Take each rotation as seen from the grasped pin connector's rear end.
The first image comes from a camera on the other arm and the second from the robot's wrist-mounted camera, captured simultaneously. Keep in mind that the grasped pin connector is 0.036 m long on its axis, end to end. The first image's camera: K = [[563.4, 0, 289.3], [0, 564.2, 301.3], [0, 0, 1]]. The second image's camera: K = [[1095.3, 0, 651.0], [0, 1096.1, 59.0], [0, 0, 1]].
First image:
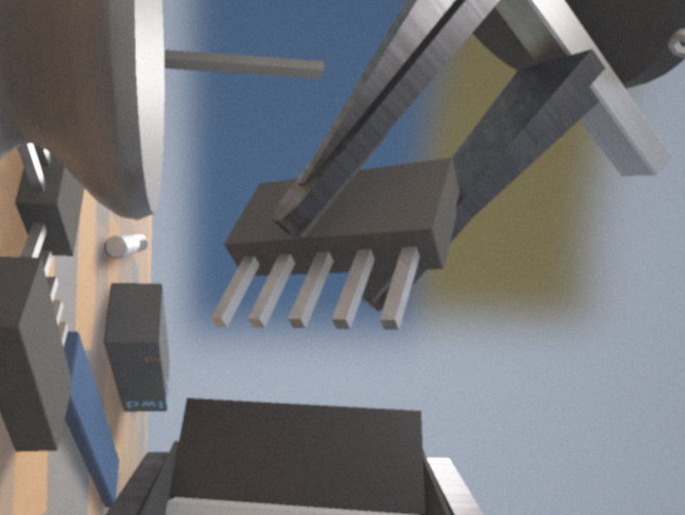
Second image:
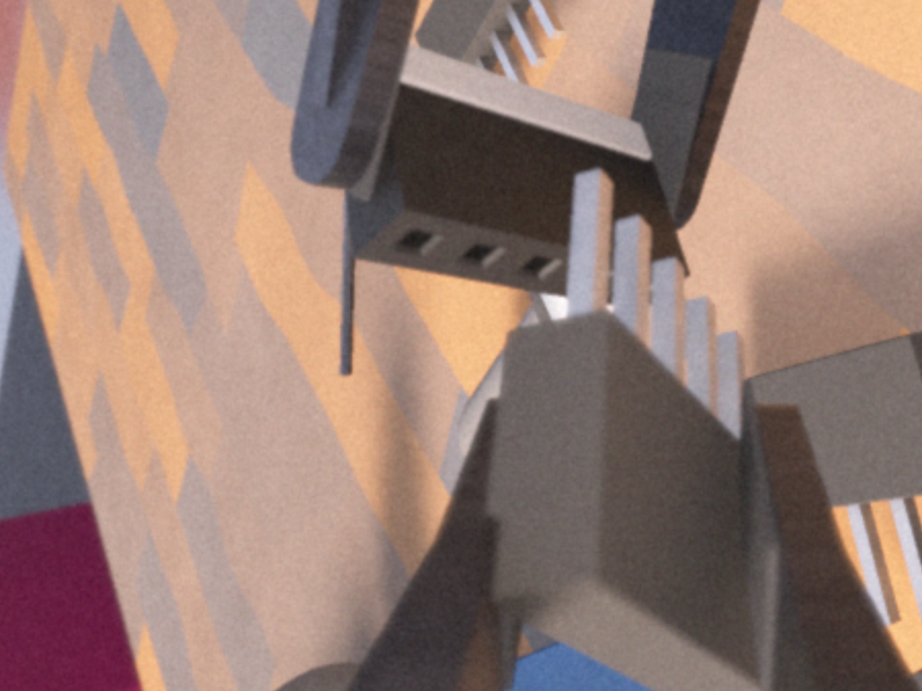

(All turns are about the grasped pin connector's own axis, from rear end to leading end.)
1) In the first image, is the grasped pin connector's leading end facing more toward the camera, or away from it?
toward
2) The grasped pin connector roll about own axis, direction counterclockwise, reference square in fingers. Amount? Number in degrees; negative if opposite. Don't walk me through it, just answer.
+26
